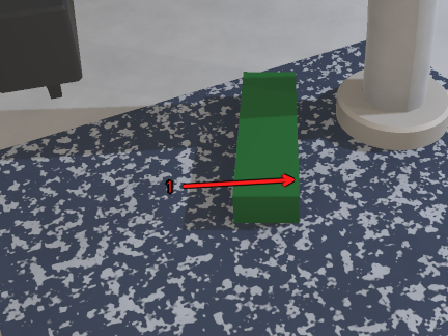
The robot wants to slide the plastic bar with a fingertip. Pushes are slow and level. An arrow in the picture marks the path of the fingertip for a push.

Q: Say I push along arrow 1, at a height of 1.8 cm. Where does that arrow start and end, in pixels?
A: From [184, 186] to [292, 179]

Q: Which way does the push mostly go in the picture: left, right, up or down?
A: right

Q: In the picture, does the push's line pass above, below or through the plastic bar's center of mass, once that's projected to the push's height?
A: Below it

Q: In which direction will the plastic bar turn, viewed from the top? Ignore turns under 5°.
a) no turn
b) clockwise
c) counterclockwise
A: c
